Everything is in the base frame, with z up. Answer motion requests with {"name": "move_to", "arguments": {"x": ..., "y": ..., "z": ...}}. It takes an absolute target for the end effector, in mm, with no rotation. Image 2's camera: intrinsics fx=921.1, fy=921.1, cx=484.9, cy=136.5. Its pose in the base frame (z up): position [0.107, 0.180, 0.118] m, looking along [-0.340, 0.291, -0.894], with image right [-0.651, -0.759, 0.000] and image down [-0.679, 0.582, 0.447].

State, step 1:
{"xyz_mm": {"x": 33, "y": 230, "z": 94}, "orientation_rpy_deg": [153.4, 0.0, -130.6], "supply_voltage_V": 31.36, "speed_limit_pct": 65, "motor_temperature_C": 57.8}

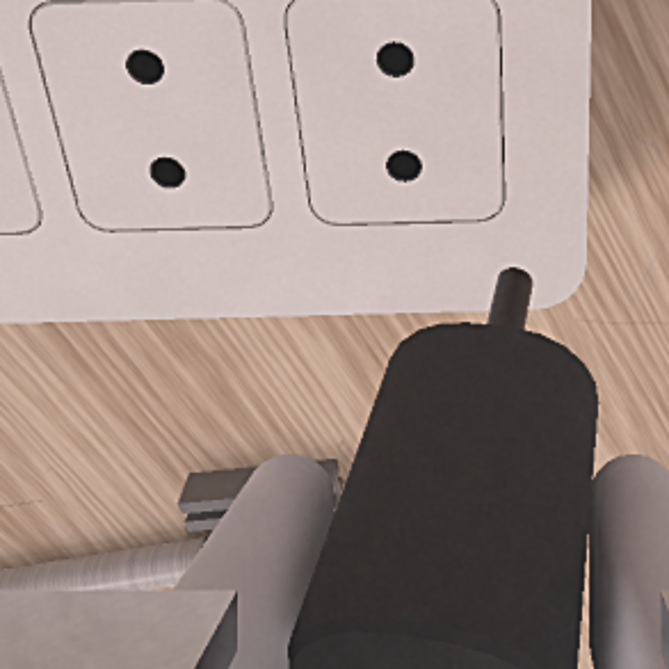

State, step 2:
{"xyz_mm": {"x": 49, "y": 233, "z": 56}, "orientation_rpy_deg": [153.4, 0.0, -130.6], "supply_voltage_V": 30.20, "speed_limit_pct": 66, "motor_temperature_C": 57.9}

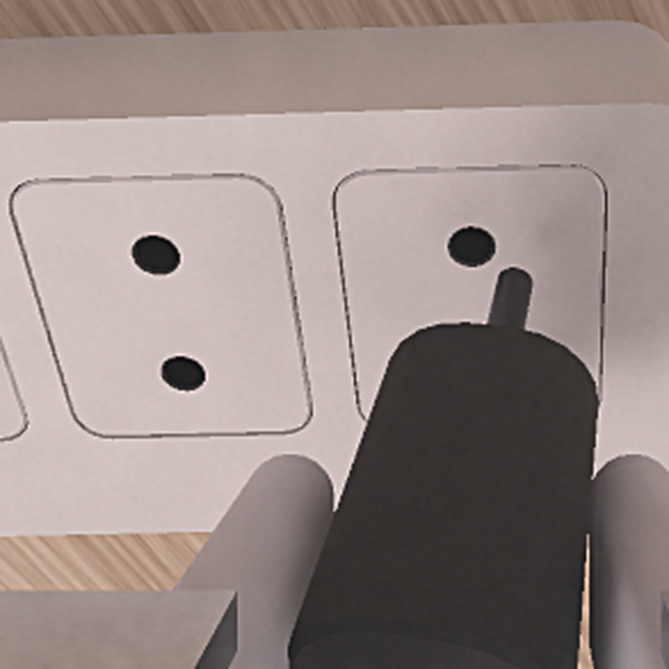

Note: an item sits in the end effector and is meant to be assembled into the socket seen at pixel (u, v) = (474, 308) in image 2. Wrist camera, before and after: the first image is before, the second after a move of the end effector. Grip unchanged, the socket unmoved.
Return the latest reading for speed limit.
66%

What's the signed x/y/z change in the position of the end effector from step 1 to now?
{"x": 16, "y": 3, "z": -38}

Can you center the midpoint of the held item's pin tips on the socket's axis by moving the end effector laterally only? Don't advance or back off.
{"name": "move_to", "arguments": {"x": 53, "y": 236, "z": 56}}
